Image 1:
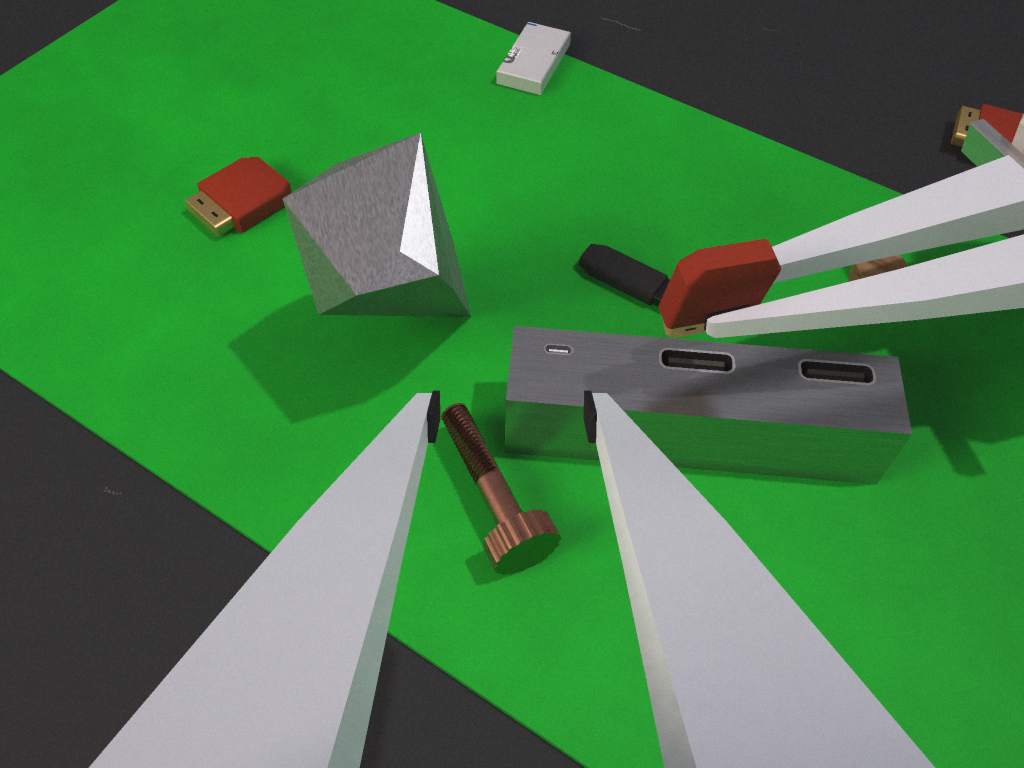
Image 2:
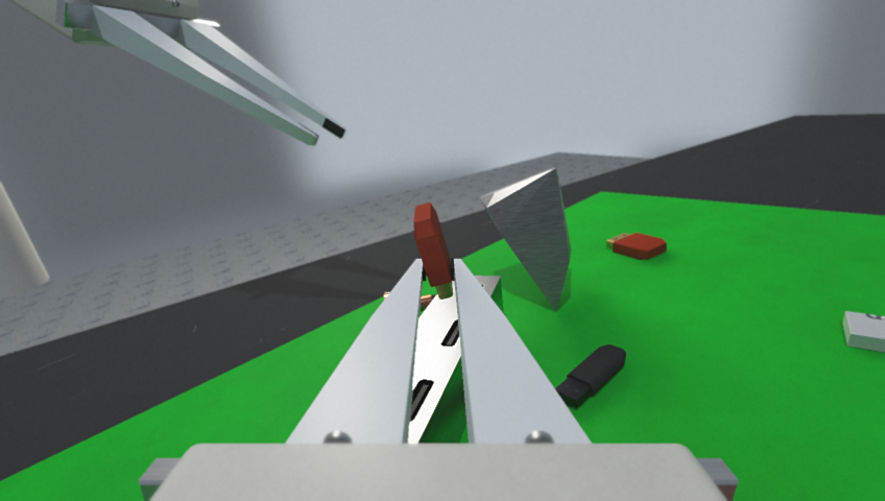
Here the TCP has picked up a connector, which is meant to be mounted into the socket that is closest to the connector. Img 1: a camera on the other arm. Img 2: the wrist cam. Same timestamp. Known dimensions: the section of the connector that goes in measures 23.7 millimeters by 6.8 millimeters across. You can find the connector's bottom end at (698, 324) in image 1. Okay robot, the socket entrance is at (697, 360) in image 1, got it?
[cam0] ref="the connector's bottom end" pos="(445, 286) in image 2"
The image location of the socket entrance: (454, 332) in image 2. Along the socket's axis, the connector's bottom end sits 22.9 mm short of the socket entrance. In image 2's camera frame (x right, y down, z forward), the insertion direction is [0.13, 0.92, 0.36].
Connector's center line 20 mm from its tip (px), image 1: (717, 289)
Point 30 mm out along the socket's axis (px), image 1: (714, 304)
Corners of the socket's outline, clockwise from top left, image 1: (661, 349), (731, 355), (732, 371), (661, 366)
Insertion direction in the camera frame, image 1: [-0.02, 0.57, 0.82]
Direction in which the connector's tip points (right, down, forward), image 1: [-0.10, 0.47, 0.88]
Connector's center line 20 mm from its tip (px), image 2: (433, 248)
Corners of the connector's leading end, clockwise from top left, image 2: (438, 276), (451, 273), (453, 297), (438, 300)
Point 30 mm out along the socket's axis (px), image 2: (446, 275)
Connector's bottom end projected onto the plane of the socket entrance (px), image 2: (451, 328)
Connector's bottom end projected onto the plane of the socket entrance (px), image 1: (686, 366)
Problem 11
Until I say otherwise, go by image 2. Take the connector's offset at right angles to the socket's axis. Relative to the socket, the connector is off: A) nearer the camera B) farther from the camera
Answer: B
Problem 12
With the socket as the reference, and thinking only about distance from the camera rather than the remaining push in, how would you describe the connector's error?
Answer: Further from the camera than the target
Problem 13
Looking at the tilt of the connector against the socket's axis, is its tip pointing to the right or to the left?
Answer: Right
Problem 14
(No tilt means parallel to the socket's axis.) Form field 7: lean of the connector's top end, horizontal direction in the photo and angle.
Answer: Left, 8°
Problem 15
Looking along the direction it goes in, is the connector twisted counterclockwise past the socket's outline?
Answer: Yes.
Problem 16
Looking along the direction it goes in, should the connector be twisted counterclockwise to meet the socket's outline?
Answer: No.
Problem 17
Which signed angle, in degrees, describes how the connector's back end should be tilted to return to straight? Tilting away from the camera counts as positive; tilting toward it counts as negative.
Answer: +3°
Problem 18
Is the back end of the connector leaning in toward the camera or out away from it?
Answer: toward
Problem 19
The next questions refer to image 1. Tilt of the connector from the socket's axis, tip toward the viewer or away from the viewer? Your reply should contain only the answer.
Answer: Away
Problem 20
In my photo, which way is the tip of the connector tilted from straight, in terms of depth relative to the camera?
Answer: Away from the camera
